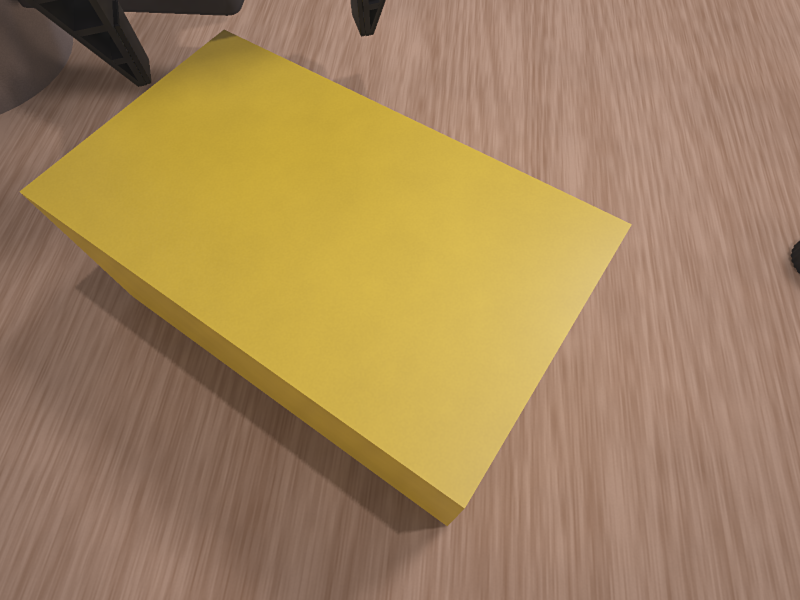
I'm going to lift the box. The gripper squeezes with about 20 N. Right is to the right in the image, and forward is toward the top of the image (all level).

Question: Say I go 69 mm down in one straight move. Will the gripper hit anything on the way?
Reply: Yes
